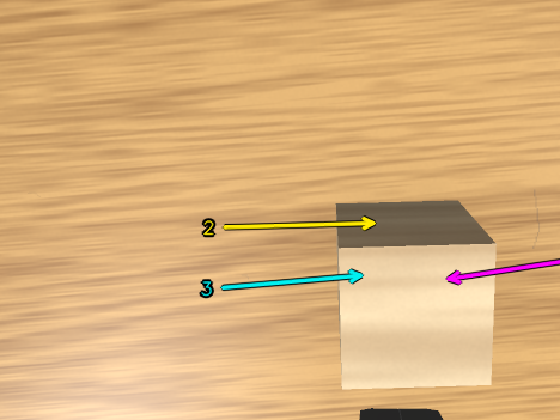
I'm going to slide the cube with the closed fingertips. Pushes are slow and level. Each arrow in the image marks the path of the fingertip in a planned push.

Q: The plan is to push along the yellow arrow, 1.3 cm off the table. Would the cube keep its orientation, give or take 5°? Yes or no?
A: No
